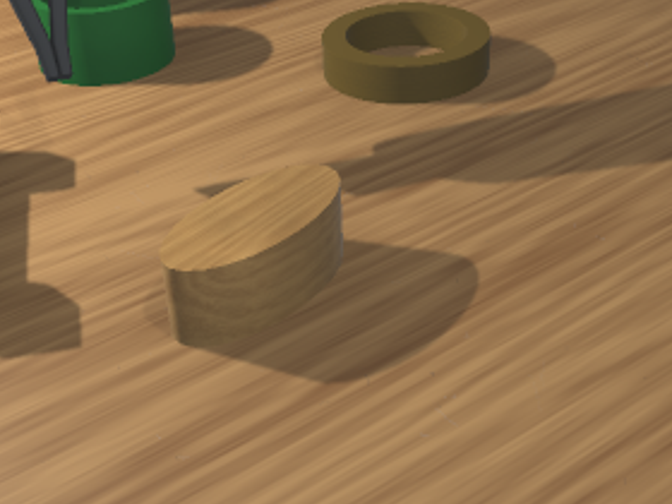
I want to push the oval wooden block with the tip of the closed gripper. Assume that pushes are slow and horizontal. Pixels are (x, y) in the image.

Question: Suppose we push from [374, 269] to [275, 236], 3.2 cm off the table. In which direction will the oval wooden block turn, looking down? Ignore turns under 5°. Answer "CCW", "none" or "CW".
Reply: none
